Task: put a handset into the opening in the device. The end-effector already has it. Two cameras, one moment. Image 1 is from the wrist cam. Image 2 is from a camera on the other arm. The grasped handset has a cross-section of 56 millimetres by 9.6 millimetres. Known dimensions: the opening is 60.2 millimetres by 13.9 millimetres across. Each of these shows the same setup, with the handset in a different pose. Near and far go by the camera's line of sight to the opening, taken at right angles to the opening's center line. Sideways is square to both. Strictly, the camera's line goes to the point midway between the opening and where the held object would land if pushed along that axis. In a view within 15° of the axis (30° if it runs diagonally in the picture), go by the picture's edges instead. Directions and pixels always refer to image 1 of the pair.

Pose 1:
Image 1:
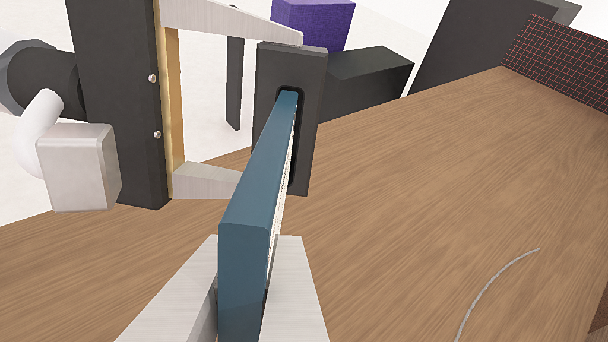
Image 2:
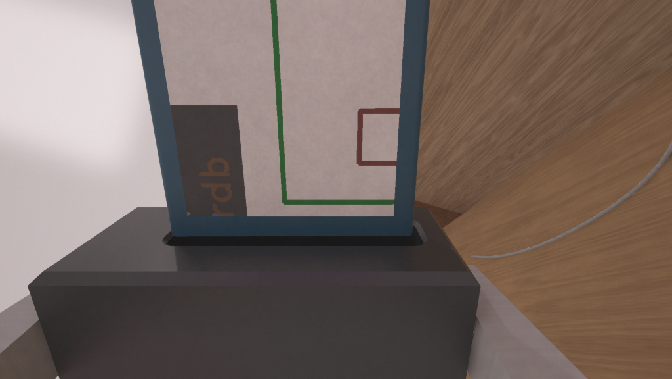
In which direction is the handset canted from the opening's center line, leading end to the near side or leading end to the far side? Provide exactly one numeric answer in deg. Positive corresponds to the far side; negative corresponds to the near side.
0

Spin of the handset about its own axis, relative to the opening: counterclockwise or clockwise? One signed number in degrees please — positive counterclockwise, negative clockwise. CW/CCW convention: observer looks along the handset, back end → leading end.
0

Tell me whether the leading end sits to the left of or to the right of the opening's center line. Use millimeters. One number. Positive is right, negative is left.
-0.7

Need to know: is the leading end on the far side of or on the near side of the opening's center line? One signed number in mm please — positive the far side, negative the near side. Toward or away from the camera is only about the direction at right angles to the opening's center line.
-0.5
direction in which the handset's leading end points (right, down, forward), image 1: [0.03, -0.43, 0.90]
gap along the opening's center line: 1.2 mm

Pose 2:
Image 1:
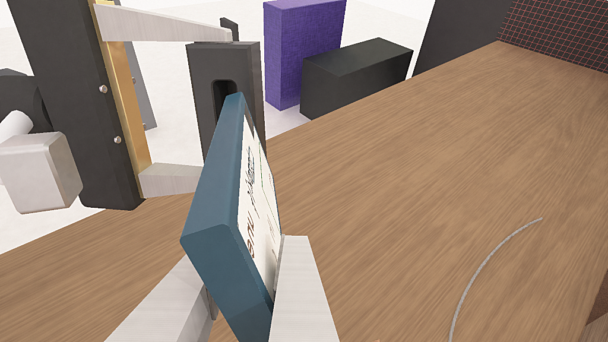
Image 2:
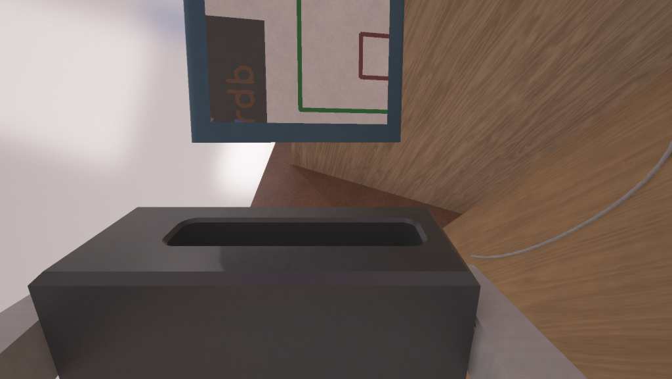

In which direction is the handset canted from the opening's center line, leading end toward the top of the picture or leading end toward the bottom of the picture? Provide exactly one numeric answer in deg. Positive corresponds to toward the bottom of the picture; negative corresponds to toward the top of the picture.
0

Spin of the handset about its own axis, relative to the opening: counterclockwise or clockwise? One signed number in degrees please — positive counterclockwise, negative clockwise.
15

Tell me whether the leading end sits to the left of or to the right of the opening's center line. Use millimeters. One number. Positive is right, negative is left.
17.5

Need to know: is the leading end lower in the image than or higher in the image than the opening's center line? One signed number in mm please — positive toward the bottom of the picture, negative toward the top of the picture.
0.1
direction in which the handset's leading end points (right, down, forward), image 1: [-0.16, -0.43, 0.89]
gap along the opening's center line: 18.4 mm

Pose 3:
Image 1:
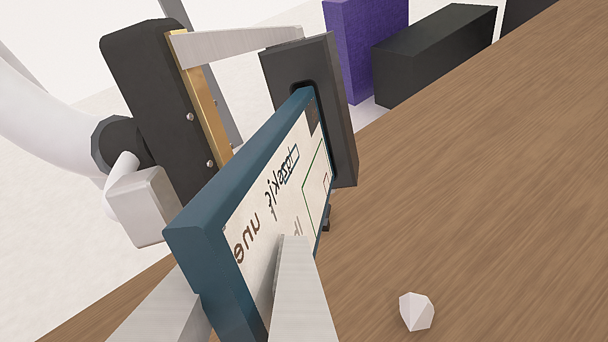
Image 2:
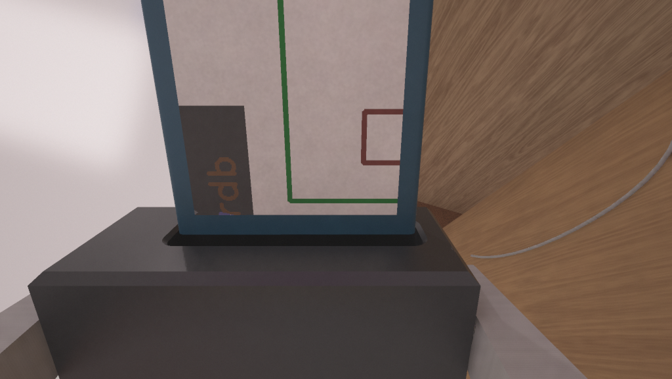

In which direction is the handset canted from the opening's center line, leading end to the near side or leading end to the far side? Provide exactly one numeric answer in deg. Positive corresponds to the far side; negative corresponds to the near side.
0

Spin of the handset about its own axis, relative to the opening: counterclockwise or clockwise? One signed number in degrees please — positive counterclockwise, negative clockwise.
0

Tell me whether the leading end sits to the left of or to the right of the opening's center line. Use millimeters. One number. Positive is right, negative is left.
1.0
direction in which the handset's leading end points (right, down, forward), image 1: [0.20, -0.45, 0.87]
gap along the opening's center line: 0.9 mm
